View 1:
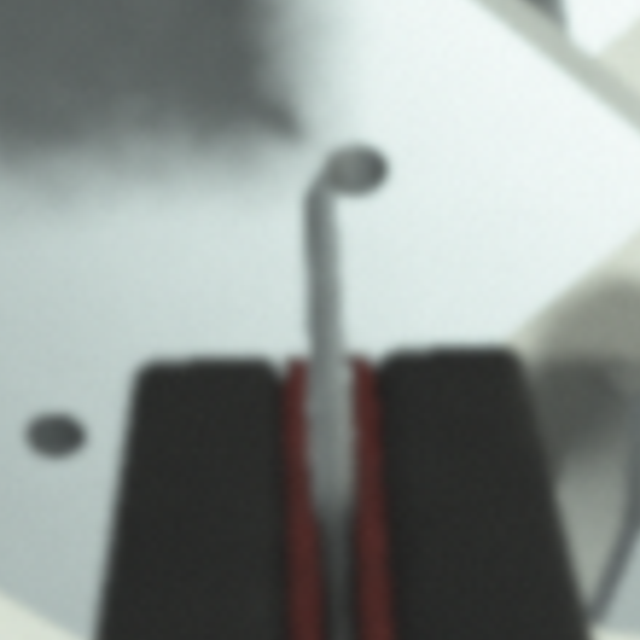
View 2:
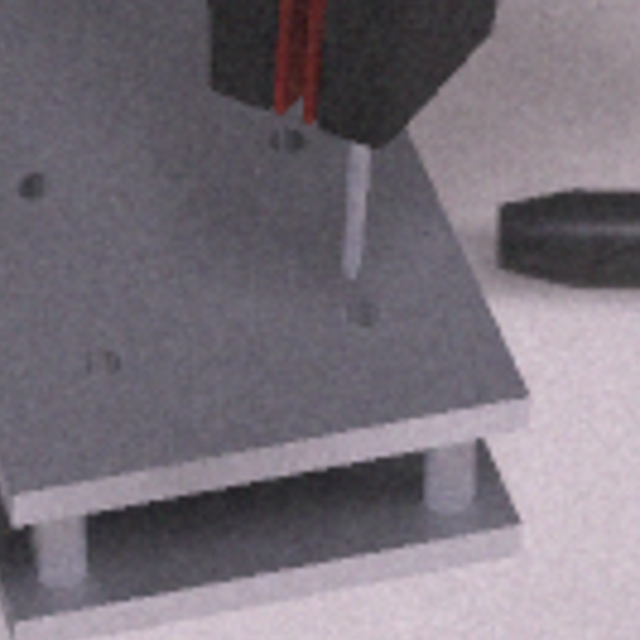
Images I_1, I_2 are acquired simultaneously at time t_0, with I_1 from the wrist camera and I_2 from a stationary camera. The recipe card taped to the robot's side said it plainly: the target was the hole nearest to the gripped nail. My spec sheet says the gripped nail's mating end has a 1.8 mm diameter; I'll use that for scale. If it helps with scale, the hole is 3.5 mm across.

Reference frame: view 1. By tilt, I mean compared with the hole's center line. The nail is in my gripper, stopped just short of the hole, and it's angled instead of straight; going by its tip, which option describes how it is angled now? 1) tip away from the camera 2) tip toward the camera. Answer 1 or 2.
1
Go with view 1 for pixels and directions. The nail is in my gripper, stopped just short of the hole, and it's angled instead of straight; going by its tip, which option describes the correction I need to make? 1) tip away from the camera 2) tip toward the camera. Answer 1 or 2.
2
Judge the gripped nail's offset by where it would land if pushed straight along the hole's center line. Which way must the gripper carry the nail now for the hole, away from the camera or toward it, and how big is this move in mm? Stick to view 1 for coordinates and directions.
Away from the camera, 1.3 mm.
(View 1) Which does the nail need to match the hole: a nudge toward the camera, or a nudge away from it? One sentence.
It needs a nudge away from the camera.
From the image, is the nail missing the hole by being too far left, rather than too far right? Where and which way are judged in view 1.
Yes
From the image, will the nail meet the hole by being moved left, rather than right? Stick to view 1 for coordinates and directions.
No
